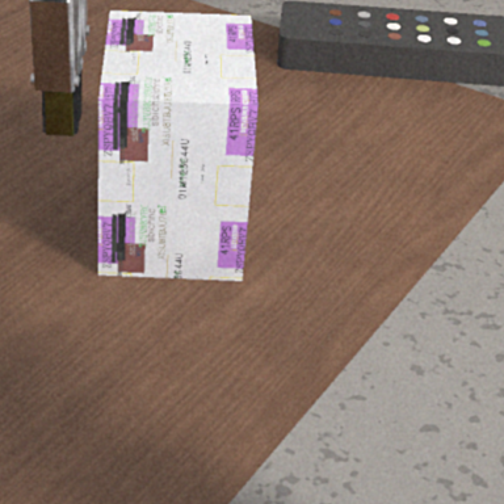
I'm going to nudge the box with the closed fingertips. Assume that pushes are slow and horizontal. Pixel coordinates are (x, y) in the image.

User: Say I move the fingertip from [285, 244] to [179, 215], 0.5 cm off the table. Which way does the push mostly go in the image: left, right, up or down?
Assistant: left

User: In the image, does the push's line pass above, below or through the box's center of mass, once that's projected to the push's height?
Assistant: Through it

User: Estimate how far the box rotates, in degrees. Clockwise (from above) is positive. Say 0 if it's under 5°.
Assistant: 0
